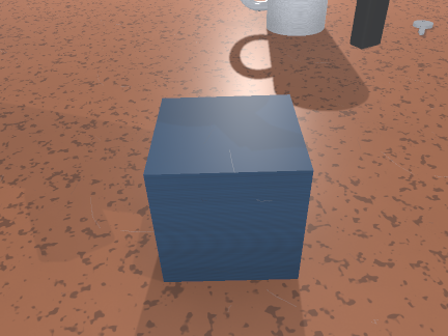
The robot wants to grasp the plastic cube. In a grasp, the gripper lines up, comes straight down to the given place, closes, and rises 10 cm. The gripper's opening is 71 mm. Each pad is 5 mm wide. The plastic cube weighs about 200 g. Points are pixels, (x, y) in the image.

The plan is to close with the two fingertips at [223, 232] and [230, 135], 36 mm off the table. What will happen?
It's held firmly, and lifts cleanly.
